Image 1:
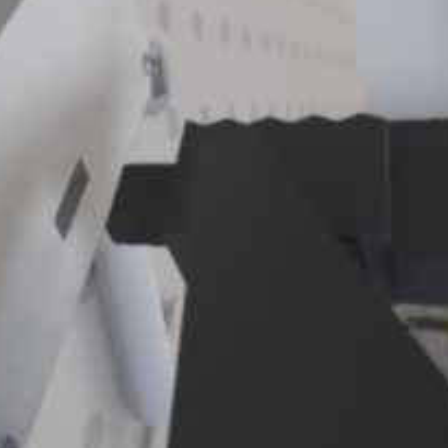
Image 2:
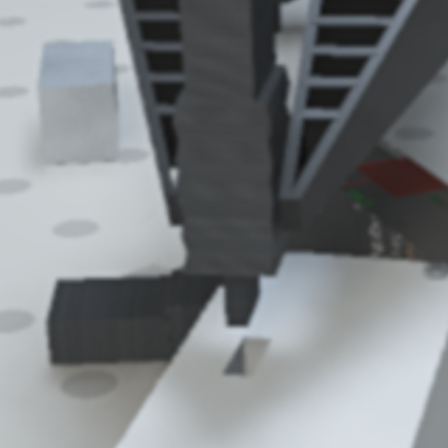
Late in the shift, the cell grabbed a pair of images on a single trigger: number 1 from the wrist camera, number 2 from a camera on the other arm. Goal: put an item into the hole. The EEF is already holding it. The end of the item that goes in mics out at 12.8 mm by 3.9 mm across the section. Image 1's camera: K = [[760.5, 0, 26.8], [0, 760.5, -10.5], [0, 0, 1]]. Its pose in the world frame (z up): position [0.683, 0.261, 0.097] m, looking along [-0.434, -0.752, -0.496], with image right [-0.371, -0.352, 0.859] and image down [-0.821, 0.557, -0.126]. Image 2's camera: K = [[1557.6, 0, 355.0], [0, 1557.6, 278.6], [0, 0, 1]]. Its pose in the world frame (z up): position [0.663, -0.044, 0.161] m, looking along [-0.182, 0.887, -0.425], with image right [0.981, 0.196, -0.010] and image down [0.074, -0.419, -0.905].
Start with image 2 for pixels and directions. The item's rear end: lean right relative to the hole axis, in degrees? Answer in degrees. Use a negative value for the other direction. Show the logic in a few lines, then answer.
Tip at (243, 311)
50 mm back along its center line: (230, 23)
If it were straight, that would be at (230, 23)
The difference has a component of 0.5 px left
At about 6.44 px/mm, that's 0.5 / 6.44 = 0.1 mm
Its rear end leans asin(0.1 / 50) = 0° that way
=> 0
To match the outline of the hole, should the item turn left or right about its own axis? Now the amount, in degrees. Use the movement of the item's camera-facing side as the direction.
Left, 5 degrees
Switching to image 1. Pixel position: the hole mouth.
(72, 198)
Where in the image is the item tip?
(117, 202)
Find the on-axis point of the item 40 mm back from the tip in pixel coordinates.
(392, 207)
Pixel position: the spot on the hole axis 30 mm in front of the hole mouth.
(254, 200)
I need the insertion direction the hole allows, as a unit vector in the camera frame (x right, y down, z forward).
[-0.86, 0.13, 0.50]
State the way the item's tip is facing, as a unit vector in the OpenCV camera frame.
[-0.86, 0.12, 0.50]
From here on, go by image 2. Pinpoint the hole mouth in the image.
(247, 356)
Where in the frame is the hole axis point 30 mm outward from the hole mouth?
(240, 193)
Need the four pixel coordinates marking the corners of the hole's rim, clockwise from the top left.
(243, 336), (272, 338), (251, 376), (221, 374)
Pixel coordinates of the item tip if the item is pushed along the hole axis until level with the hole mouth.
(245, 354)
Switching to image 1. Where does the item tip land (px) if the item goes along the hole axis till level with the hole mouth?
(72, 202)
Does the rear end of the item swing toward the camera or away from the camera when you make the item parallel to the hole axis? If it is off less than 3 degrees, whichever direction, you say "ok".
ok
